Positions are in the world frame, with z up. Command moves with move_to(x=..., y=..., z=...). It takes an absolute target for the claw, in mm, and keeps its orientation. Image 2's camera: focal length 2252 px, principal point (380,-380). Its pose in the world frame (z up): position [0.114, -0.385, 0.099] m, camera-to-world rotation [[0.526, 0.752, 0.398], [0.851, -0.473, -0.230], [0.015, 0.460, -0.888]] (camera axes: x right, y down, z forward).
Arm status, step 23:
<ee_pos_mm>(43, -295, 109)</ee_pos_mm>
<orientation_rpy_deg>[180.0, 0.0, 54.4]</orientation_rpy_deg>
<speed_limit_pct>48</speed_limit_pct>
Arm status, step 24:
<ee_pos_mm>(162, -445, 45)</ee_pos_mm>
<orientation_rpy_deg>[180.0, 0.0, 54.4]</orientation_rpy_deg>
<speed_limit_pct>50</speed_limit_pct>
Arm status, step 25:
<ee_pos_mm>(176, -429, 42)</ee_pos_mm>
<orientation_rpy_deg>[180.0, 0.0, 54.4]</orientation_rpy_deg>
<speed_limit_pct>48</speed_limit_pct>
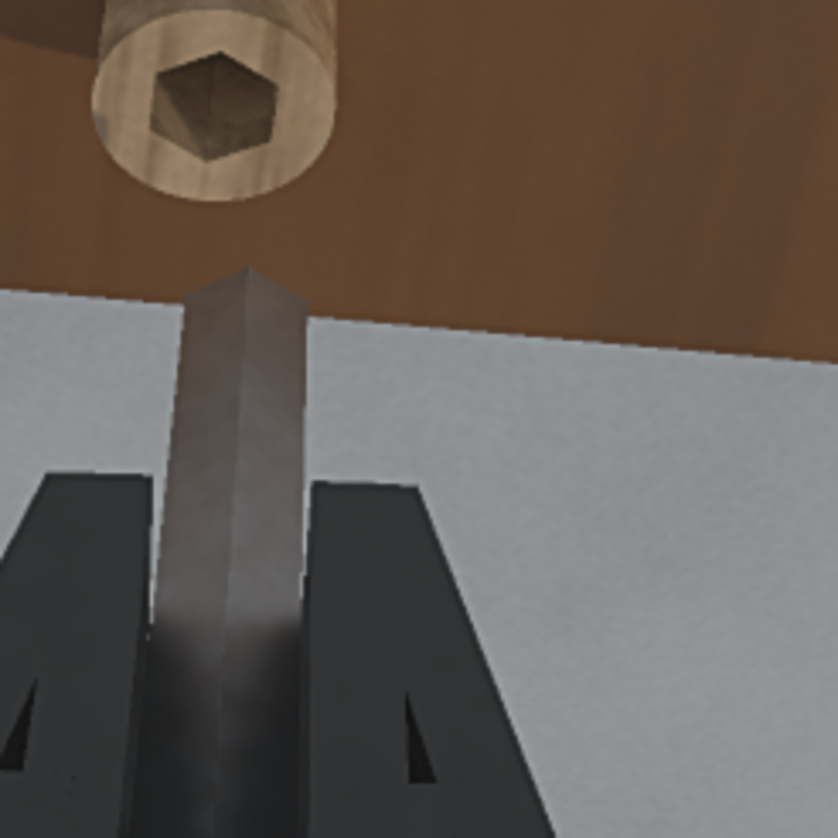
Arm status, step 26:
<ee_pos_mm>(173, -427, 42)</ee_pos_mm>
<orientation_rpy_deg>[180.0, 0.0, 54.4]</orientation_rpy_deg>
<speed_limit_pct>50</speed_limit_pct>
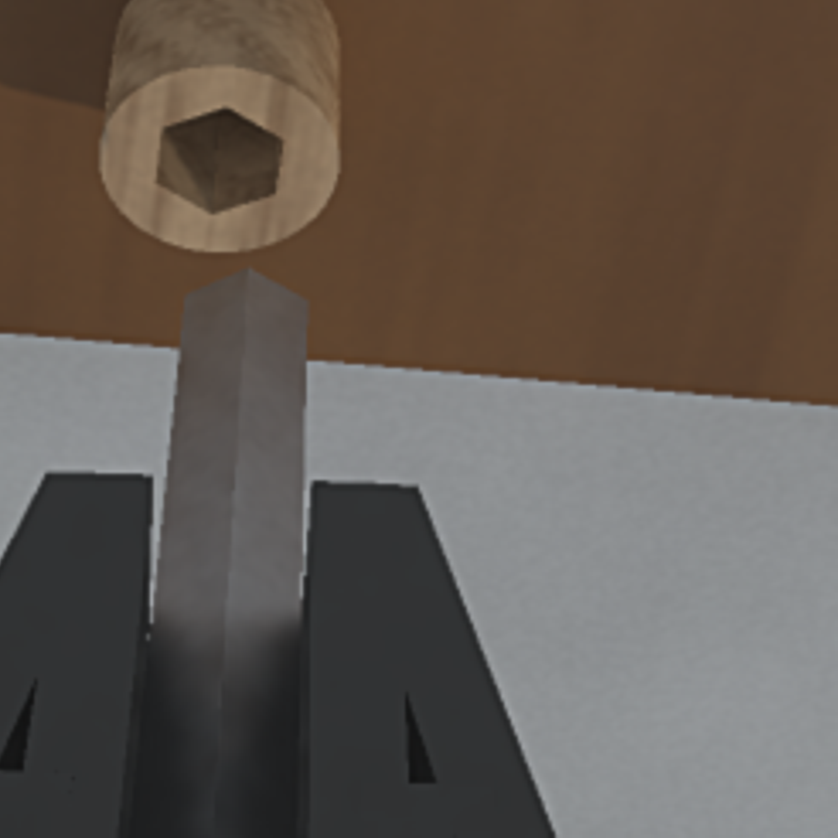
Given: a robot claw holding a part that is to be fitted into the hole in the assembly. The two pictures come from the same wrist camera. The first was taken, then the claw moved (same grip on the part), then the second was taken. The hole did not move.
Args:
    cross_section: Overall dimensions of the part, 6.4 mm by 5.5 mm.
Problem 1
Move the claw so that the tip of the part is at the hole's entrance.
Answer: move_to(x=171, y=-427, z=33)

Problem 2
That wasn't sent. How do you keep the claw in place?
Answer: move_to(x=173, y=-427, z=42)

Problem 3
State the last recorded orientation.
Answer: [180.0, 0.0, 54.4]
